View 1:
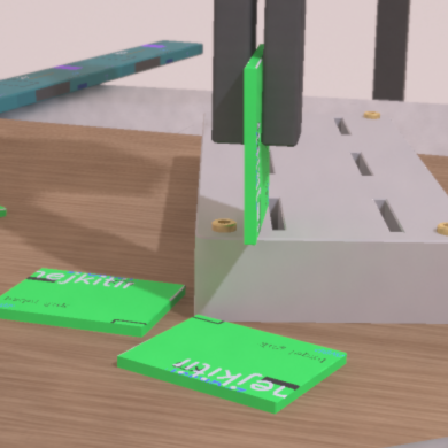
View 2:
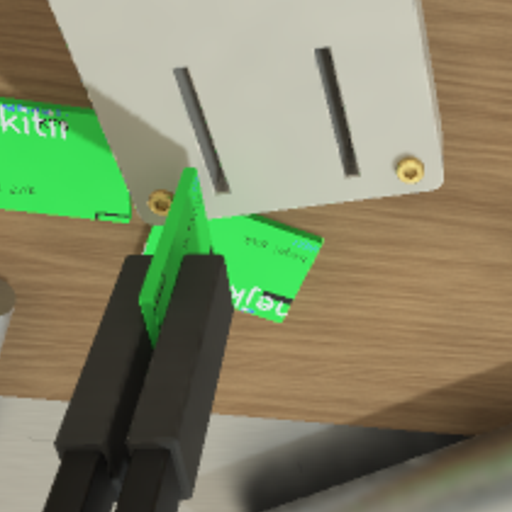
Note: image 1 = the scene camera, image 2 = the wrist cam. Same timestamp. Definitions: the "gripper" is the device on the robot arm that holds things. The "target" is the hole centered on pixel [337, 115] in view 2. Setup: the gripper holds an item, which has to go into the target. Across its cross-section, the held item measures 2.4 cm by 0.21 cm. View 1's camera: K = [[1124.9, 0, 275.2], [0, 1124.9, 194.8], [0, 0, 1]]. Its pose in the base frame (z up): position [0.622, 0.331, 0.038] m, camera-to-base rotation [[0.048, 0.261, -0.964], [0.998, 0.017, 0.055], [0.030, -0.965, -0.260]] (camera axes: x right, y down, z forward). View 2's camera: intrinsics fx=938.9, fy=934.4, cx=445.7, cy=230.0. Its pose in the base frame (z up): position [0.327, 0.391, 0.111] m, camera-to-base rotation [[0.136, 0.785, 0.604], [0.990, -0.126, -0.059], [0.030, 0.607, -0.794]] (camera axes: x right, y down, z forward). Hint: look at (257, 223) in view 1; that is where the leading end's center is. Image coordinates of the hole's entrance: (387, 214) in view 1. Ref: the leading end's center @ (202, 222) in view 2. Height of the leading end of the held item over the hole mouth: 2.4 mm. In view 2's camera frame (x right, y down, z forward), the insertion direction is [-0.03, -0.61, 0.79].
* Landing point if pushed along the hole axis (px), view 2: (204, 214)
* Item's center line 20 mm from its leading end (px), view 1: (257, 120)
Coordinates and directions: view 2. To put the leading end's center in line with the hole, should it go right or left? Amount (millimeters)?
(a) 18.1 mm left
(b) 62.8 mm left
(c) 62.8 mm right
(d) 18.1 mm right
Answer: d
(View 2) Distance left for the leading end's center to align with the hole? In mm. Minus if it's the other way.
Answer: -18.1
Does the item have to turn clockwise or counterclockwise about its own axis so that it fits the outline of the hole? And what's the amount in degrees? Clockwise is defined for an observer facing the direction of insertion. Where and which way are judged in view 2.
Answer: 8° counterclockwise
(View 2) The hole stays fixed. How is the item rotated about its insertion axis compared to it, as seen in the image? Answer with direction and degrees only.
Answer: clockwise 8 degrees
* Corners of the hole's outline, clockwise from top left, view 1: (373, 198), (385, 198), (403, 231), (390, 231)
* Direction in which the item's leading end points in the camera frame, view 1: [-0.01, 0.95, 0.30]
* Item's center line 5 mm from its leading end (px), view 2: (196, 241)
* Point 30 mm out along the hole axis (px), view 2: (323, 224)
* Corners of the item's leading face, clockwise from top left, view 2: (184, 167), (196, 167), (218, 273), (207, 273)
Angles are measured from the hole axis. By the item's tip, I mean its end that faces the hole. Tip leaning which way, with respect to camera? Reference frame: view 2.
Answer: Toward the camera.
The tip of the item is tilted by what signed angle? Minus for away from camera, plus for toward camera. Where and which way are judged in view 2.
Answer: +3°
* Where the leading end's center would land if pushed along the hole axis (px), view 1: (256, 235)
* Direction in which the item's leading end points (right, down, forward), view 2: [-0.01, -0.64, 0.77]
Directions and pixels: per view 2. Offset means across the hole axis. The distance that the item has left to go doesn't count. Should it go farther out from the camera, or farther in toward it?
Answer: Farther in toward the camera, 26.0 mm.
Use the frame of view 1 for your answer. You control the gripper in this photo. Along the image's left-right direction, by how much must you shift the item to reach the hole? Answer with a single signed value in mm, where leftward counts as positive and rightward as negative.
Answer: -25.4 mm
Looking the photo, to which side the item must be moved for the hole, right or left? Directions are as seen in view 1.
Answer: Right
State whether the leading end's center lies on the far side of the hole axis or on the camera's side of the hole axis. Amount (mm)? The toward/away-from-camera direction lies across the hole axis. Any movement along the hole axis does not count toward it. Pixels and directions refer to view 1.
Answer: 19.0 mm to the camera's side
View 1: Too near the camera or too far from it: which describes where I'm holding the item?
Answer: Too near the camera.
